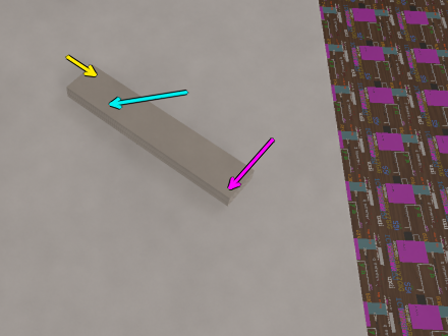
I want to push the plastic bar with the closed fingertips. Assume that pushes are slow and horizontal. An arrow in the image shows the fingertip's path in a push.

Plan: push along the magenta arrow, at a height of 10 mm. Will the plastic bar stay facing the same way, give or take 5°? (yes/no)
no
